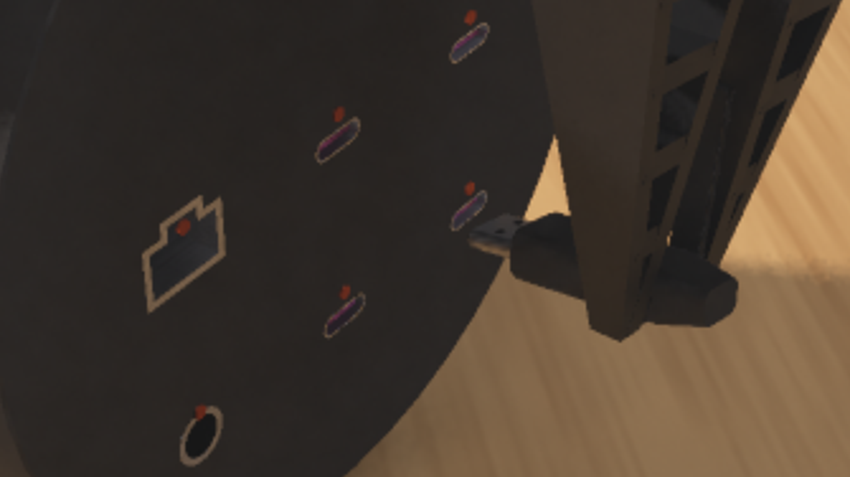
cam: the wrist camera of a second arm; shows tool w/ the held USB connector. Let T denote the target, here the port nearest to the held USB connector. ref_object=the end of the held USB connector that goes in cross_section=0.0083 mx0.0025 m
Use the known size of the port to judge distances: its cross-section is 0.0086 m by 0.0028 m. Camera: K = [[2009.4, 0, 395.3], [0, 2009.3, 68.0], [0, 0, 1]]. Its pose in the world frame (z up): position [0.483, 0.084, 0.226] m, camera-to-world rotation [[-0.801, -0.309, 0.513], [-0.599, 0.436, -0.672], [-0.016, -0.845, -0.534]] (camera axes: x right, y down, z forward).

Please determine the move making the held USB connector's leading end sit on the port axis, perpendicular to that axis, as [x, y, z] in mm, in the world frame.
[0.0, -4.0, 0.5]
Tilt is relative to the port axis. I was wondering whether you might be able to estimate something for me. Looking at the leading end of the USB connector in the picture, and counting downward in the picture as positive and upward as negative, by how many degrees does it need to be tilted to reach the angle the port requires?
-5°
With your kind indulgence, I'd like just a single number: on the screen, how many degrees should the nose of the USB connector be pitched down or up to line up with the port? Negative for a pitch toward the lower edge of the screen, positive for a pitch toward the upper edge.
+5°
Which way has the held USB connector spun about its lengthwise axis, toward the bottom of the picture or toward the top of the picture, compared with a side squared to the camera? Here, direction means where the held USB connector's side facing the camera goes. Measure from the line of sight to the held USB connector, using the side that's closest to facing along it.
down
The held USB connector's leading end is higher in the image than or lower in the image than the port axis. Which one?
lower
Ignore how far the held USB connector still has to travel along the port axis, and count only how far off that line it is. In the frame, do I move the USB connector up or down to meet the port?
up
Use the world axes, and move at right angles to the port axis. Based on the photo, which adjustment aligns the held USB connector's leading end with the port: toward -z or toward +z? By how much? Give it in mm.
1 mm +z
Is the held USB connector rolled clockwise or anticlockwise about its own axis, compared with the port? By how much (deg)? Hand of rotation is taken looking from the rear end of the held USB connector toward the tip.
12 degrees clockwise
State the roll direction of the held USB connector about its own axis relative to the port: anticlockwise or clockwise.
clockwise
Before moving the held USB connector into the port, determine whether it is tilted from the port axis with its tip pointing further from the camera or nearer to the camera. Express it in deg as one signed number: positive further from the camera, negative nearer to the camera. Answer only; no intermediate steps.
+7
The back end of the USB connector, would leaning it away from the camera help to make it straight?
Yes
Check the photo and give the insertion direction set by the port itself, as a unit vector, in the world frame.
[1.00, 0.00, 0.00]
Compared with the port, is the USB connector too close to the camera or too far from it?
Too close
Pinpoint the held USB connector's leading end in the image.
(487, 229)
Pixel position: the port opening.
(337, 140)
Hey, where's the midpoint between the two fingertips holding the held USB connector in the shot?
(654, 301)
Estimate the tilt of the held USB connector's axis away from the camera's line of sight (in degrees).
56
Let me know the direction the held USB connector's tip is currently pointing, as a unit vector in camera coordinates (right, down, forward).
[-0.76, -0.20, 0.61]
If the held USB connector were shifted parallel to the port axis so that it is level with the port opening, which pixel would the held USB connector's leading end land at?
(318, 158)
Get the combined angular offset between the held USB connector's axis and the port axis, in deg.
9
